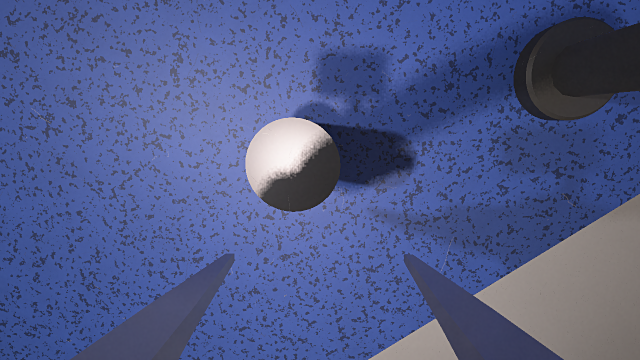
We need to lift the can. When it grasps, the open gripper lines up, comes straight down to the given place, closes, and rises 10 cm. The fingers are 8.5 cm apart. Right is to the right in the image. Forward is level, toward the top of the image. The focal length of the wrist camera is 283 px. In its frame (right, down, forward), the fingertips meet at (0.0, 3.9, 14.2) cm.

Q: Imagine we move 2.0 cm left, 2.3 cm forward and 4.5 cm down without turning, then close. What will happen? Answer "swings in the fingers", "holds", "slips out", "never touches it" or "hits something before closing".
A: slips out

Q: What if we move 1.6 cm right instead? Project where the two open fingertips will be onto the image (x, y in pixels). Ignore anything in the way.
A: (266, 256) and (435, 257)

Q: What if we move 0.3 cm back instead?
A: (234, 262) and (403, 263)

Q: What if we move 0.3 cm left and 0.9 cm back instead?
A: (228, 273) and (396, 274)
